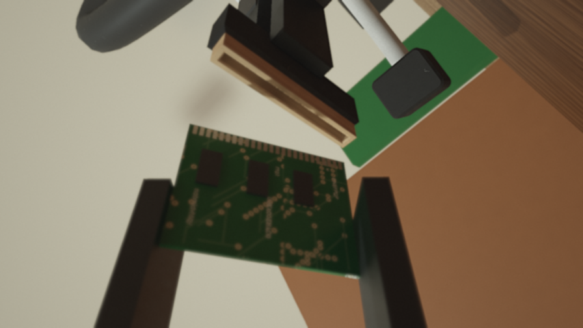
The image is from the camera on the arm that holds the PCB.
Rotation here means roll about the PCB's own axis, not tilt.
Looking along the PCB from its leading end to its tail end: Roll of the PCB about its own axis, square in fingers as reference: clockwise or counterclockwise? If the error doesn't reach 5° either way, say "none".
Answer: Counterclockwise

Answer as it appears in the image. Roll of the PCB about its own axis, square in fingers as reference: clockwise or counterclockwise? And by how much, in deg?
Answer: 20° clockwise

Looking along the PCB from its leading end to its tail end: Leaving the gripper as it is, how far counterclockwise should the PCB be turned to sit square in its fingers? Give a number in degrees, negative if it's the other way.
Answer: -20
